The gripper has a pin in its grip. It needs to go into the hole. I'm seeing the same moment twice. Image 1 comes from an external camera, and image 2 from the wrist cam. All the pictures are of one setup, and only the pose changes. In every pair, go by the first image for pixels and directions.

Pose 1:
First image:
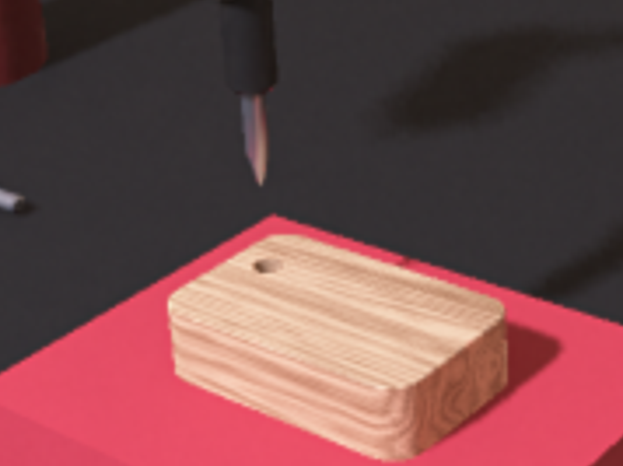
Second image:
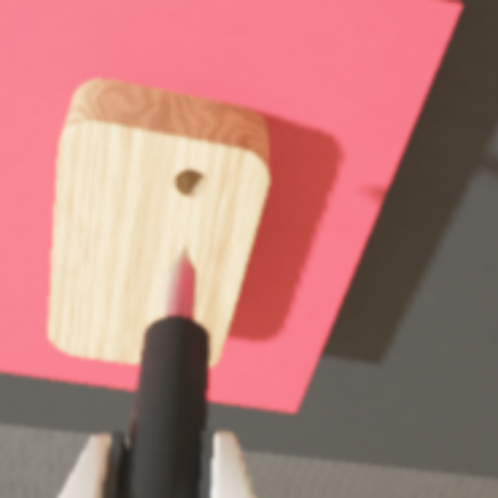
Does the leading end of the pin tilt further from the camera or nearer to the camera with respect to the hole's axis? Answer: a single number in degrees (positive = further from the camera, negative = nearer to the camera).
0

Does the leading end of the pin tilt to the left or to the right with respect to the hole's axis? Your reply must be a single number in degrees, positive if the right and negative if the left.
0

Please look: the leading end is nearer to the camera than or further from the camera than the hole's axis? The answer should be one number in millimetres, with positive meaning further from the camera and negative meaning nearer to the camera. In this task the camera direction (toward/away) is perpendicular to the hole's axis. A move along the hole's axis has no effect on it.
0.0
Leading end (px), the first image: [260, 183]
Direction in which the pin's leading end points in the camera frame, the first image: [0.06, 0.91, 0.41]

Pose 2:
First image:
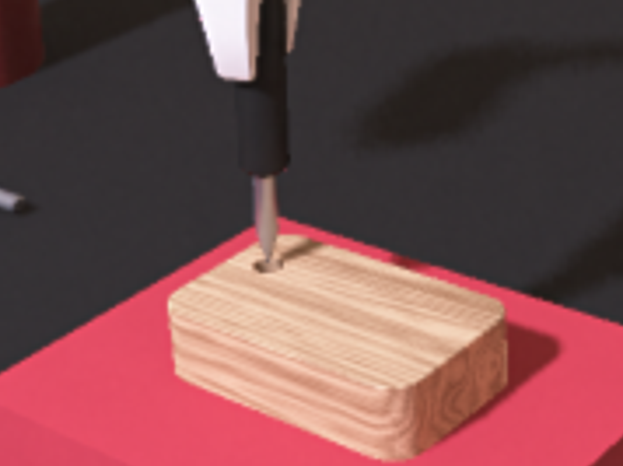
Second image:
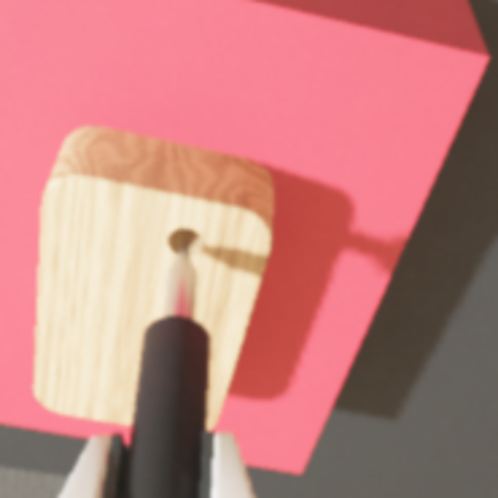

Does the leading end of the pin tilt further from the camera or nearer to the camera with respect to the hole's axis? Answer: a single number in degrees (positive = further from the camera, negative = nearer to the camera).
-2

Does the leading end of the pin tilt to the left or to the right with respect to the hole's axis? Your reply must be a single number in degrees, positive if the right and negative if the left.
-2

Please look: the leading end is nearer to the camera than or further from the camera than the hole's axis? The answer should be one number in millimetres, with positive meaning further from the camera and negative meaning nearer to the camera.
-0.1
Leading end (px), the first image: [268, 261]
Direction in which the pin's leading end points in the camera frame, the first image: [0.03, 0.92, 0.38]

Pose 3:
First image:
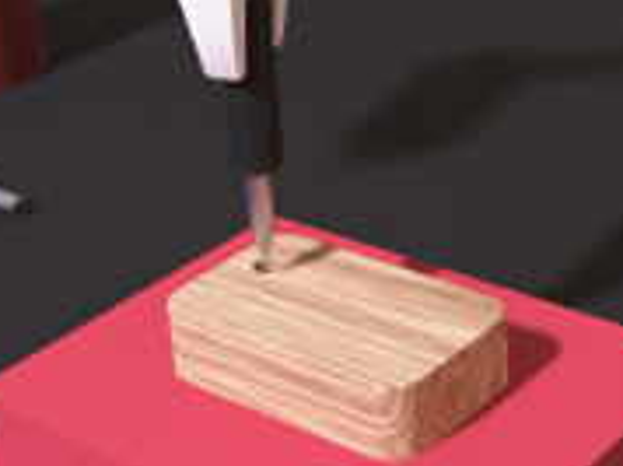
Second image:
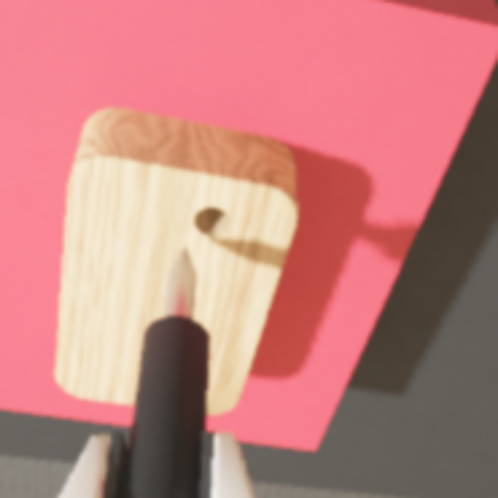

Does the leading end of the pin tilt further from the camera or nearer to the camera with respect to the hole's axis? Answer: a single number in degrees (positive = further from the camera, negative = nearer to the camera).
0

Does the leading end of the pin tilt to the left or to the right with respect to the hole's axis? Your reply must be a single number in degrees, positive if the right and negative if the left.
0

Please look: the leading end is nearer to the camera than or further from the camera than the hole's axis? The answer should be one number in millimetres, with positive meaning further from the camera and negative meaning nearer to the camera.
-5.5
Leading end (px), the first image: [265, 260]
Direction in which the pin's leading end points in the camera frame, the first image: [0.06, 0.91, 0.41]

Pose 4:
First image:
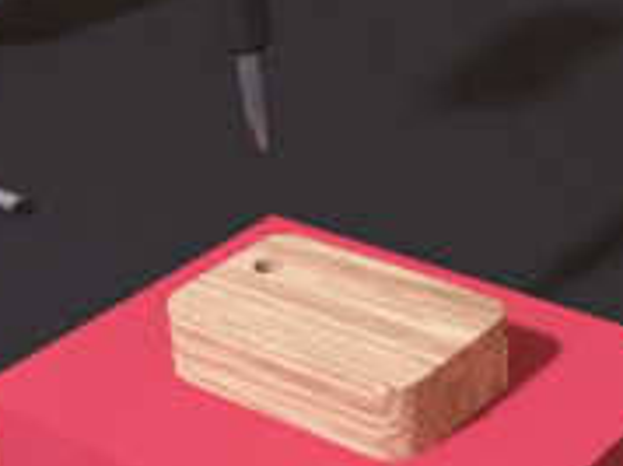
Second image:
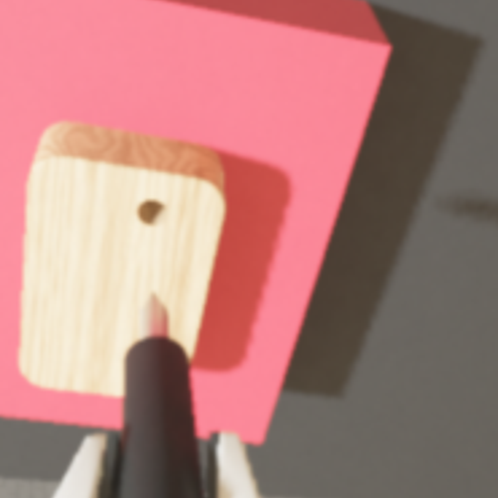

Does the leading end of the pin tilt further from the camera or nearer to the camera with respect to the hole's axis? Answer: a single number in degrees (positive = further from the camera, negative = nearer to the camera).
-7

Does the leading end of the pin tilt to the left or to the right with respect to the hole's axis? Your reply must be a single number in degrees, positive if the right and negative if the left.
+4

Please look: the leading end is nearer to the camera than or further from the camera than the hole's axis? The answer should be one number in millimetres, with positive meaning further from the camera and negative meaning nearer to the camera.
+0.7
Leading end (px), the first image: [263, 148]
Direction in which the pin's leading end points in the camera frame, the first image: [0.14, 0.94, 0.30]

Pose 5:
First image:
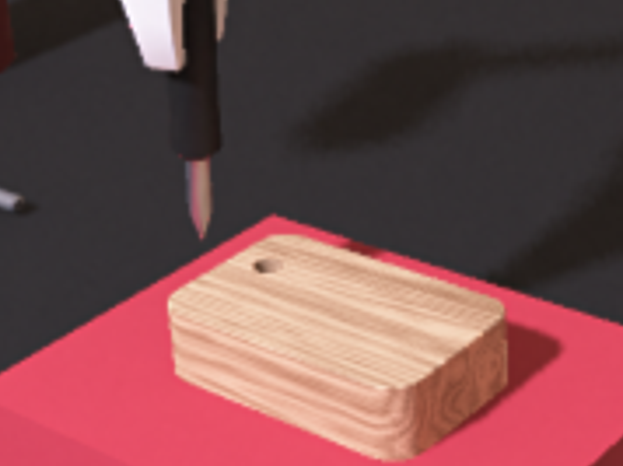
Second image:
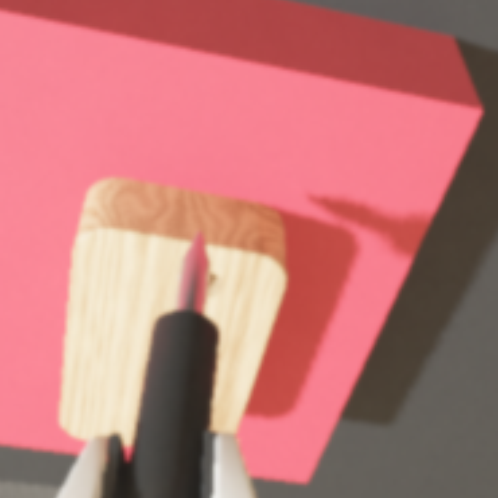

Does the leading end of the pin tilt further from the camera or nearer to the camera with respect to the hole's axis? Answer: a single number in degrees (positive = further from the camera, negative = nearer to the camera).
+5

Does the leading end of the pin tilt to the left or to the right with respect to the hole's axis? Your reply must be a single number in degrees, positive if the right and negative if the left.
-2

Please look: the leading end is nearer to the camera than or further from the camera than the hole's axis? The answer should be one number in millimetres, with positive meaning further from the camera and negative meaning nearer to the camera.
+8.5
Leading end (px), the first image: [202, 238]
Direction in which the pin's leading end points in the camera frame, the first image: [0.02, 0.87, 0.49]

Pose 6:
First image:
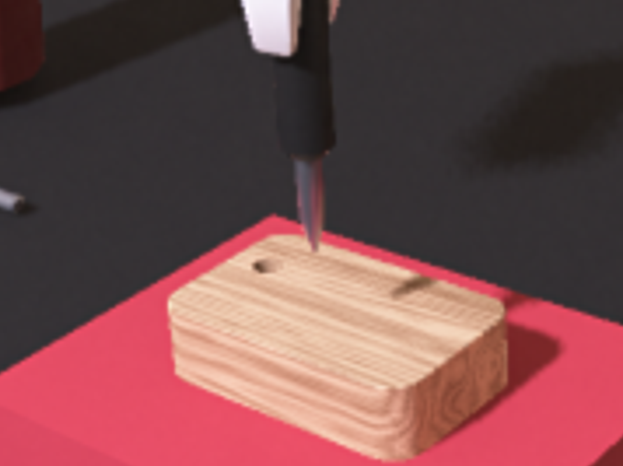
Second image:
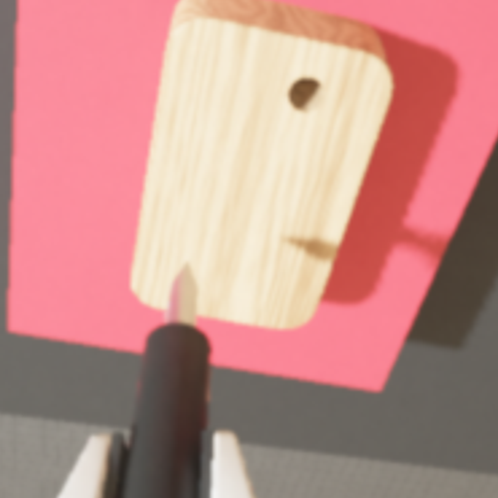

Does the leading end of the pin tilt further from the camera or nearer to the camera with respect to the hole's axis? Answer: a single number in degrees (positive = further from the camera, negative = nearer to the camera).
0

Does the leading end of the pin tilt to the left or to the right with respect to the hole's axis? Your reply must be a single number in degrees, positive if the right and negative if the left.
0

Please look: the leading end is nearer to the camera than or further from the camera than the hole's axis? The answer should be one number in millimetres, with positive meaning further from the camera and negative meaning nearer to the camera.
-31.7
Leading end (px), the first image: [315, 252]
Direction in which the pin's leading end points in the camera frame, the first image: [0.06, 0.91, 0.41]
